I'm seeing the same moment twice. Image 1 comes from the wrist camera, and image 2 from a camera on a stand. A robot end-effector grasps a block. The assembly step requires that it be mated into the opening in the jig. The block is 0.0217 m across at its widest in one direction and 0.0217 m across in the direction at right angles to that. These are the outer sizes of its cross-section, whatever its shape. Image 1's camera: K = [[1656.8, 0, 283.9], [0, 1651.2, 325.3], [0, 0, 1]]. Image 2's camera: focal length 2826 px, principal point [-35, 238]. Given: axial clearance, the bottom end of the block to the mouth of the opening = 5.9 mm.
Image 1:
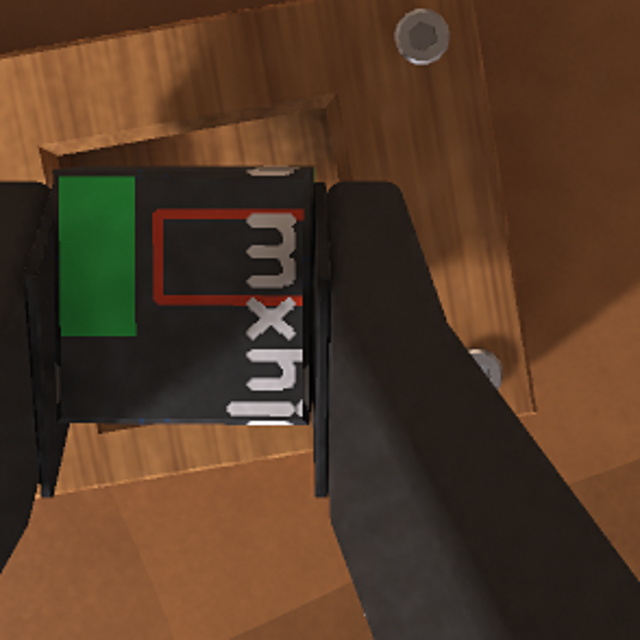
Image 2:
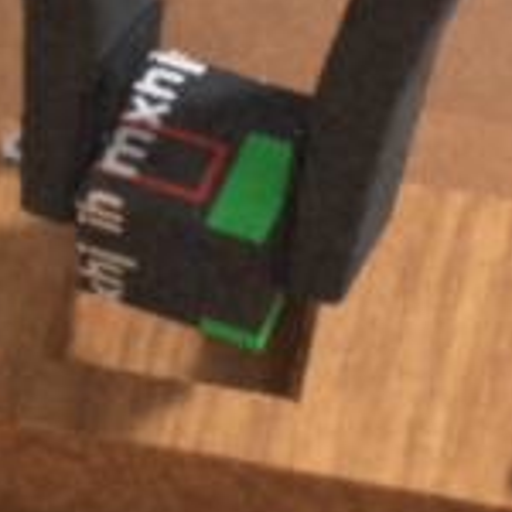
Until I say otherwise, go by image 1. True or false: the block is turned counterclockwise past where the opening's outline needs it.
False
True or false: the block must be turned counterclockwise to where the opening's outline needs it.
True
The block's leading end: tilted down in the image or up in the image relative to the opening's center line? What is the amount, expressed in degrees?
down, 5°
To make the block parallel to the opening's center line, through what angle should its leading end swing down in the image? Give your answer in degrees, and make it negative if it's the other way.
-5
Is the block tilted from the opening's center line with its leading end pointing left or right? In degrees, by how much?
right, 1°
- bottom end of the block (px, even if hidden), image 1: [201, 278]
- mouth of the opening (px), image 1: [215, 266]
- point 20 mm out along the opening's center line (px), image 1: [202, 303]
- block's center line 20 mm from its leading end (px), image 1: [181, 298]
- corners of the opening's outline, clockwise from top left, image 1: [54, 157], [325, 108], [372, 373], [109, 418]
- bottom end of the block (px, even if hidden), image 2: [203, 250]
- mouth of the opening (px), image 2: [193, 281]
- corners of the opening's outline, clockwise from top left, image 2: [104, 177], [327, 213], [289, 391], [54, 351]
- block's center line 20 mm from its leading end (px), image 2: [206, 145]
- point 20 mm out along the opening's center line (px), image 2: [198, 167]
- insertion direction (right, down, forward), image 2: [0.03, 0.64, 0.76]
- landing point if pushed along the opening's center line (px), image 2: [202, 282]
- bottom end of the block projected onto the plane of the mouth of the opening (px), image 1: [205, 268]
